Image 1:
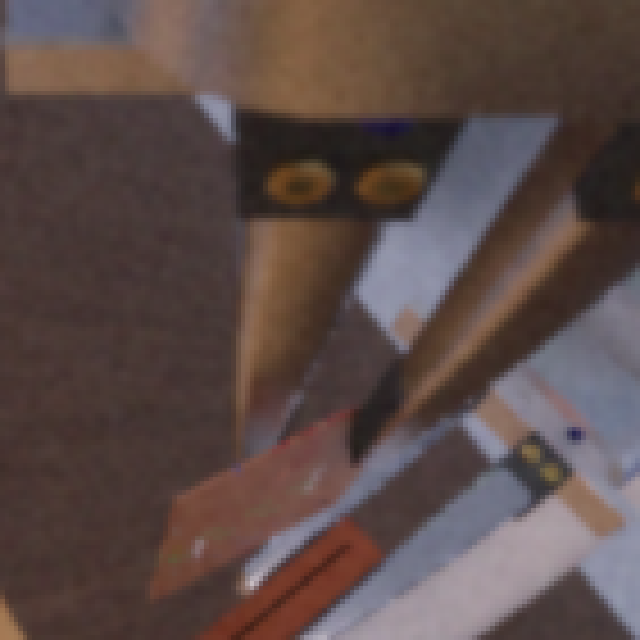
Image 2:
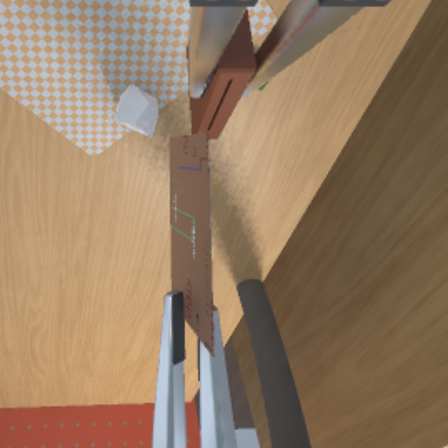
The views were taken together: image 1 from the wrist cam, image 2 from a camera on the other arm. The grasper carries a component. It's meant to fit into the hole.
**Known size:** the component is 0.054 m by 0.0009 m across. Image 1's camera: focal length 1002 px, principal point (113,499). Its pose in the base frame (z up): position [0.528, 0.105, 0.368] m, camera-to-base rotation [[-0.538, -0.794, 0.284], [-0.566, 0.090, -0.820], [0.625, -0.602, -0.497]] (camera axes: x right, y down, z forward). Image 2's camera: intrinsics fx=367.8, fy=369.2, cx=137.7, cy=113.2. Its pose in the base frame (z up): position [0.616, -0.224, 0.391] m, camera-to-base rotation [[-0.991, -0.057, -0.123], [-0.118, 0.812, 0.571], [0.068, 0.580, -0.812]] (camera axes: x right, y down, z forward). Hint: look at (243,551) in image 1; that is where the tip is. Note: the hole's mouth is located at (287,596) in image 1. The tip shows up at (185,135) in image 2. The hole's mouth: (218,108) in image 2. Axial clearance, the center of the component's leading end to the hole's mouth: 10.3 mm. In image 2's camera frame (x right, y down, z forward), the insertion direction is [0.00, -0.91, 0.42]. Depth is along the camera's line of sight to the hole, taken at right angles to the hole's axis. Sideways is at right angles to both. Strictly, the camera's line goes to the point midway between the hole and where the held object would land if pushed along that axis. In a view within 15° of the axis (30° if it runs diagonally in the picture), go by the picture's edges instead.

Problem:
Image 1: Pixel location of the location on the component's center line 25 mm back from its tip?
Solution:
(259,524)
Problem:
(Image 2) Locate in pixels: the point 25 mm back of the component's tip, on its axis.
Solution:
(186,188)
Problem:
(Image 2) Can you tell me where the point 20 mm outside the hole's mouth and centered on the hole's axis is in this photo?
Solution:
(222,149)
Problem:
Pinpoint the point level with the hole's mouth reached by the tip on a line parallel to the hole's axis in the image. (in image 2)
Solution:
(184,115)
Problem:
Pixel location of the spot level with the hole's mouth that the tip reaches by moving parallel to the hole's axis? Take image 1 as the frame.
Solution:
(229,568)
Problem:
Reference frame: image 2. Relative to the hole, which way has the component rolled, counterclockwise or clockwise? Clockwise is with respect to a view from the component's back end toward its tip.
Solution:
clockwise
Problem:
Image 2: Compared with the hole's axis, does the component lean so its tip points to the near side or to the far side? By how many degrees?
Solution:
18 degrees to the near side
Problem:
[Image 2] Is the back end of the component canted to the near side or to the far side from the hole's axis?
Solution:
far side
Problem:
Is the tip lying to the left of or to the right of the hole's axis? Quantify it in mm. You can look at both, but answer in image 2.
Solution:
16.0 mm left
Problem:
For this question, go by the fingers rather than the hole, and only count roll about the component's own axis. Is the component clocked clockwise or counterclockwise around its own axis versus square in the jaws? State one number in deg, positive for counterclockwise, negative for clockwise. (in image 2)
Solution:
28
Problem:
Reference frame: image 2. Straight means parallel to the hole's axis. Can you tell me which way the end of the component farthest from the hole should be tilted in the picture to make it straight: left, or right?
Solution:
Right
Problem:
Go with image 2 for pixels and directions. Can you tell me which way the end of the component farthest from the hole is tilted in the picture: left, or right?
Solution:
Left
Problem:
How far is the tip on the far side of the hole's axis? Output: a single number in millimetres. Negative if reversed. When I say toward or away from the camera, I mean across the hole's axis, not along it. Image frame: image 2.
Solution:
4.9
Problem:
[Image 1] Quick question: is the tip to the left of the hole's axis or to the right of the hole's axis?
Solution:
left
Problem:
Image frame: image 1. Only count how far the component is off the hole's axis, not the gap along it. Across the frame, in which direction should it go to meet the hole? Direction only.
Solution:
right
